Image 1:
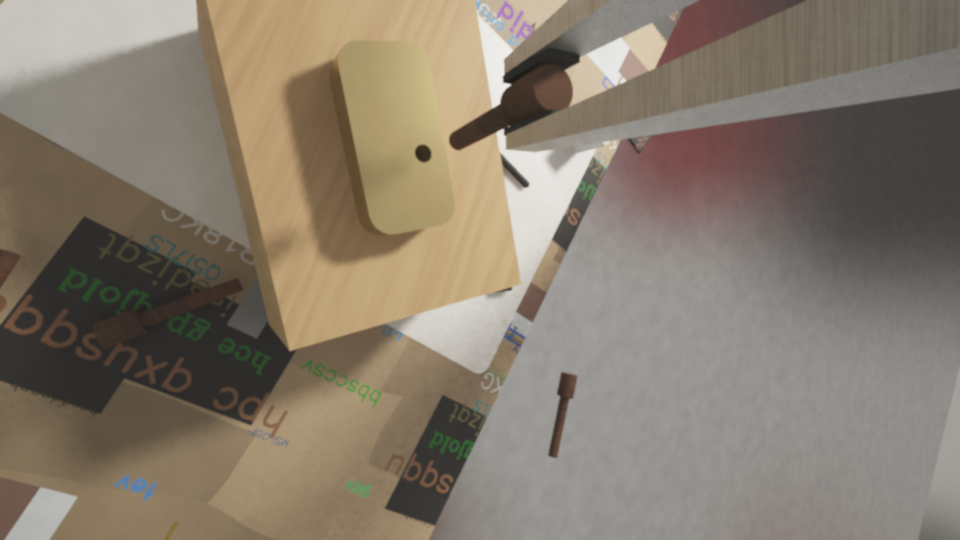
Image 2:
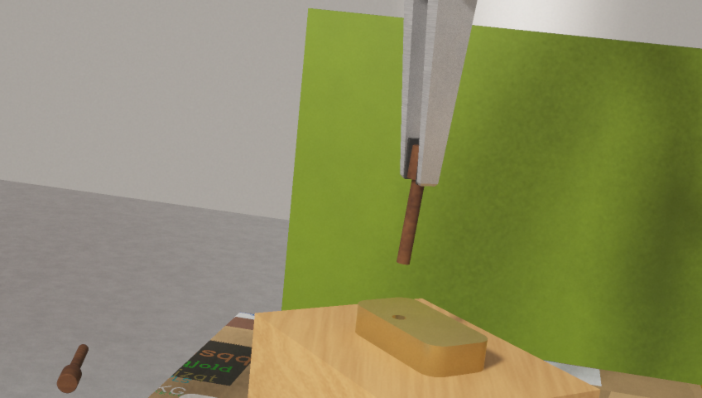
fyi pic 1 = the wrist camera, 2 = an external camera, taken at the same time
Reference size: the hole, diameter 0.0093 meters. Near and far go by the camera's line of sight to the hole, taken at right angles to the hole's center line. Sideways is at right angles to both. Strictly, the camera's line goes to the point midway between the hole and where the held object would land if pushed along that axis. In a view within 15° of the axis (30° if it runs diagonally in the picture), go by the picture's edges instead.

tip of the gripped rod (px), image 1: (457,140)
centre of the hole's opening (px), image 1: (423,153)
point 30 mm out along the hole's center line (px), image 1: (449,141)
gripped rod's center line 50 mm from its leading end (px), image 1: (512,110)
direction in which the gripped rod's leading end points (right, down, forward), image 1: [-0.43, -0.04, 0.90]
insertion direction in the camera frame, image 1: [-0.50, -0.03, 0.87]
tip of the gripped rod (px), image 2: (403,262)
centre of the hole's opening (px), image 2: (399,317)
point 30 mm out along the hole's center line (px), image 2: (404,272)
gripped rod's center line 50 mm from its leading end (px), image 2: (417,186)
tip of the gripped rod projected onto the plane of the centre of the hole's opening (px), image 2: (397,317)
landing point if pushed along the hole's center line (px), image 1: (425,154)

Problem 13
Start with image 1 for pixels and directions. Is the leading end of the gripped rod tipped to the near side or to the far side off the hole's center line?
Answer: far side

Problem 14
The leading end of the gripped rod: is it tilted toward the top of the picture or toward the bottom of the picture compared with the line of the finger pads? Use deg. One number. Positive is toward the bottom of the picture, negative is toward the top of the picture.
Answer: 0

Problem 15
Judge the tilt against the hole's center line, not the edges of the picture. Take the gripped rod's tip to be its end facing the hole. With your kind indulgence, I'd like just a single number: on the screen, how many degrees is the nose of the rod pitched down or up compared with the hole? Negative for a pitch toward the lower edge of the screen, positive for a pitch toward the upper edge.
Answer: -2°

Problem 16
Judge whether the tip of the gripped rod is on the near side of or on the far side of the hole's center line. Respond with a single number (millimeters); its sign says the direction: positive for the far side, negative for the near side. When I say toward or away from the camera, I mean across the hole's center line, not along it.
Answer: 0.8

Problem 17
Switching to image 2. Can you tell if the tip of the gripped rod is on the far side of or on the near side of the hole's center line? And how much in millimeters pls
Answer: far side, 0.1 mm
